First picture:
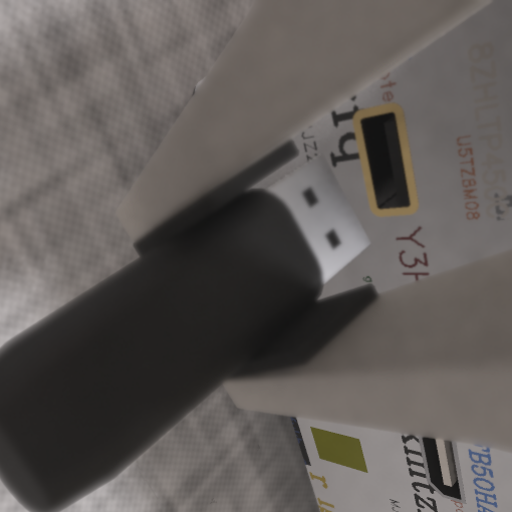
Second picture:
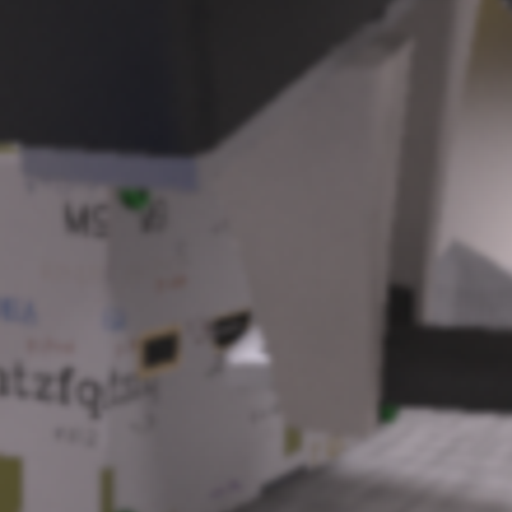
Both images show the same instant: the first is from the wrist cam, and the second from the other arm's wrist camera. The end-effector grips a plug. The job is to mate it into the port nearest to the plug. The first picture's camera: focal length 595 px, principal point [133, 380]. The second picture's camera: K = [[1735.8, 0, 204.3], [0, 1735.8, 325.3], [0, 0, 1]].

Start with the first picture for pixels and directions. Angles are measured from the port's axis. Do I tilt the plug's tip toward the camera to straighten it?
Yes.
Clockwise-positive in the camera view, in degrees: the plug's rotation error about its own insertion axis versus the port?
-18.6°
